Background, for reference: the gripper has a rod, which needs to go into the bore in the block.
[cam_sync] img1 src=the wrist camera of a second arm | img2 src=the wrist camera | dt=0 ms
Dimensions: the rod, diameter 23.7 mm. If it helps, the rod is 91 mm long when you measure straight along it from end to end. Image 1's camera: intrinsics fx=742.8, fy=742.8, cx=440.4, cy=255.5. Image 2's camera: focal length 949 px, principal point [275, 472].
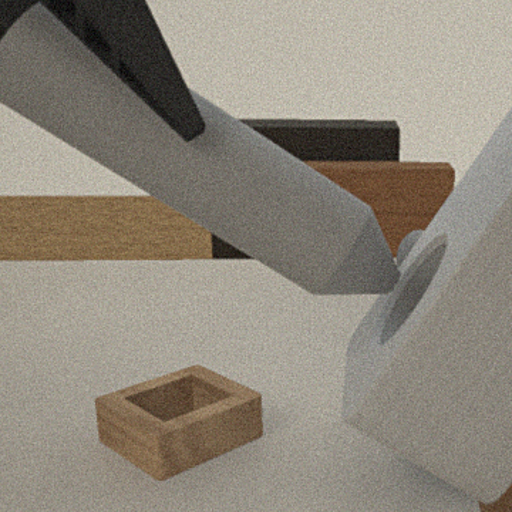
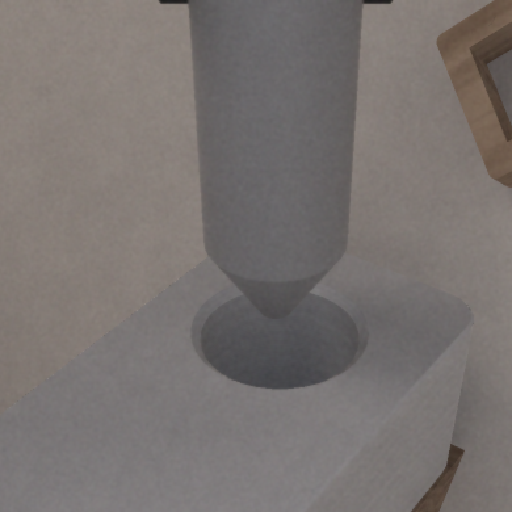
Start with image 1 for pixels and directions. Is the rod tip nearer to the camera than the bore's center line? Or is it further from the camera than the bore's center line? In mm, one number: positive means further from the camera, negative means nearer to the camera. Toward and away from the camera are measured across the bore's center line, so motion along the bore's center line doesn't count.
-1.0
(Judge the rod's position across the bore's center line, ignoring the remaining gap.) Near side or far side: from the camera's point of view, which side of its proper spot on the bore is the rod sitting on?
Near side
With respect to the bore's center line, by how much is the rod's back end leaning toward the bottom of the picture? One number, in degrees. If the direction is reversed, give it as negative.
0
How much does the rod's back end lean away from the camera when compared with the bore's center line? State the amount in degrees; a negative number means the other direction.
0
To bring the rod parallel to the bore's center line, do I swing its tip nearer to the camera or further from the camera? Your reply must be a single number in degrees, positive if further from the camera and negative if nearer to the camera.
0
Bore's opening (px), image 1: [408, 290]
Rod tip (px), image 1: [394, 283]
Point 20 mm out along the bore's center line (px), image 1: [335, 244]
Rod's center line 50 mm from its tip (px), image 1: [202, 161]
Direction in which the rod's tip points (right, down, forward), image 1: [0.82, 0.54, 0.22]
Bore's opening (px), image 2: [279, 329]
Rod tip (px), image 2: [275, 309]
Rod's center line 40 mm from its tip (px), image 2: [275, 86]
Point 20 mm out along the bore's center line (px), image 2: [280, 232]
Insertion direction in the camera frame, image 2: [0.00, 0.68, 0.73]
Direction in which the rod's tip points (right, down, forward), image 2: [0.00, 0.69, 0.73]
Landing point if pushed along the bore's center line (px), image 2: [275, 326]
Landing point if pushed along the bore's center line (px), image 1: [407, 292]
